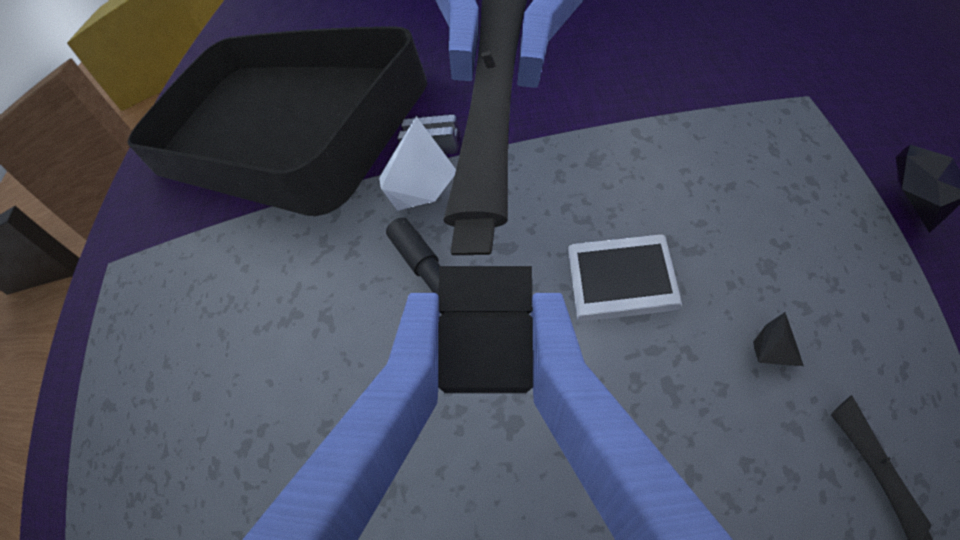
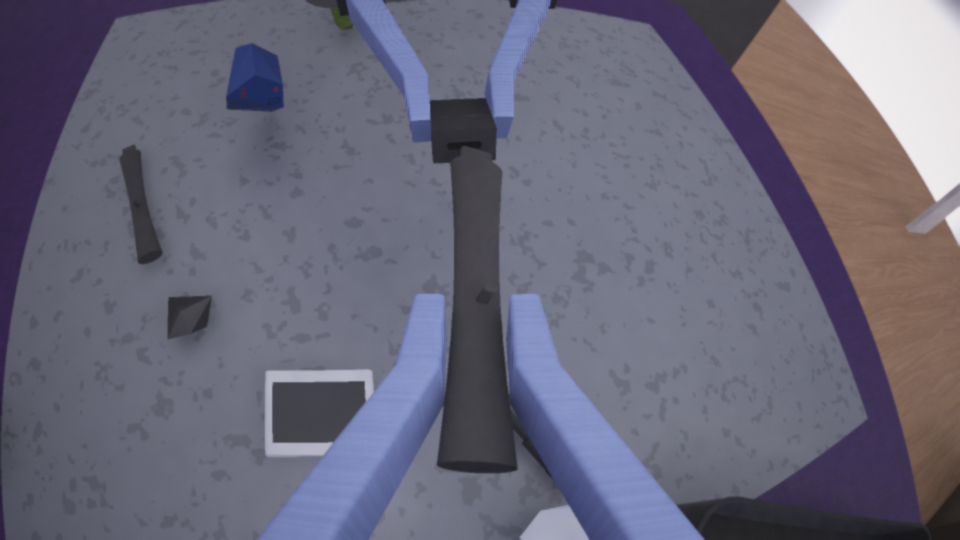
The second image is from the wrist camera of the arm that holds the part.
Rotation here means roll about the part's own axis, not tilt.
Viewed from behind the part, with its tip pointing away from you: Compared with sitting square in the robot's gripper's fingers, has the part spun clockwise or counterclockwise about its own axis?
Clockwise
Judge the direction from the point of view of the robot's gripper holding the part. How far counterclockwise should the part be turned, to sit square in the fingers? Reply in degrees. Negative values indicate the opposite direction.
19
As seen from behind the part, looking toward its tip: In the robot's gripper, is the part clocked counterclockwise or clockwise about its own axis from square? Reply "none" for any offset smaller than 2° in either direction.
Clockwise
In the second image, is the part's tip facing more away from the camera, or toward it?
Away
